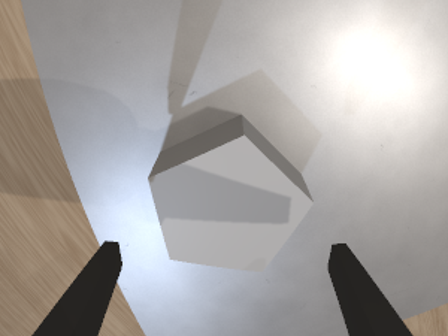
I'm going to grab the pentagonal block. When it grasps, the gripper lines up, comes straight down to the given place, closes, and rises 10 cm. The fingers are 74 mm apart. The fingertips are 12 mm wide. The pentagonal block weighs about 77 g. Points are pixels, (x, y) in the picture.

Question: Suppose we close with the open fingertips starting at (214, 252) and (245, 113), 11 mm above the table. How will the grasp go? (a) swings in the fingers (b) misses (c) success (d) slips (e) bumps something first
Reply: c
